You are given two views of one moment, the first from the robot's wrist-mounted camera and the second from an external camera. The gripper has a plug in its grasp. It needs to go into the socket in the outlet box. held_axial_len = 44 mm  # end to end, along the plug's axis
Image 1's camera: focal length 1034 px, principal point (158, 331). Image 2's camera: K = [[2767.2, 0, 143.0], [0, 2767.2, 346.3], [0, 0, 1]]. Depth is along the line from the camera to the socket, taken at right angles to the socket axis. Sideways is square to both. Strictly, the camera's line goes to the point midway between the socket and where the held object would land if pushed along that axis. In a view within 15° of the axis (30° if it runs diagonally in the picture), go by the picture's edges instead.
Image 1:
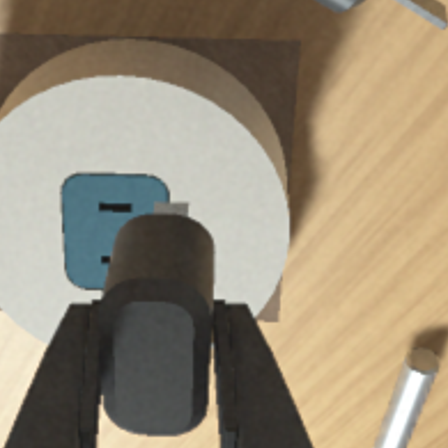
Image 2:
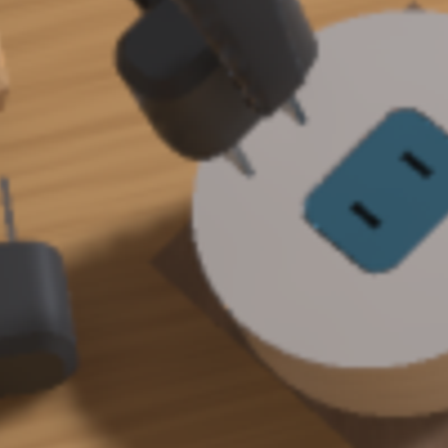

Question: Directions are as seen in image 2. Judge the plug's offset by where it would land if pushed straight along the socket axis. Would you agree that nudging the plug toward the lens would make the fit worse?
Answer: No
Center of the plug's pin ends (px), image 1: (171, 235)
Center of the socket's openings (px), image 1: (116, 234)
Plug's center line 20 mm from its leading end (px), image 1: (164, 289)
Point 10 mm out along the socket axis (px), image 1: (110, 257)
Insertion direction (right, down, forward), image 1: [0.07, -0.56, 0.83]
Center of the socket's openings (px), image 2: (390, 189)
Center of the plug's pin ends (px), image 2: (267, 140)
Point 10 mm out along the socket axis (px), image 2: (378, 164)
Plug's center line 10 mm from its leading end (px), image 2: (251, 113)
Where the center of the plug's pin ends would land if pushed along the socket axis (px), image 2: (295, 192)
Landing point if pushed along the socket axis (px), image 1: (178, 188)

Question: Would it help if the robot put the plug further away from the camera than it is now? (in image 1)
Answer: Yes

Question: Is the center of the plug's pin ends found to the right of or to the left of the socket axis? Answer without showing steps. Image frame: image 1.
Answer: Right

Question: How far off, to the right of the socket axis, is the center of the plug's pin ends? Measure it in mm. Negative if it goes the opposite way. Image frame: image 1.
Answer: 10.9
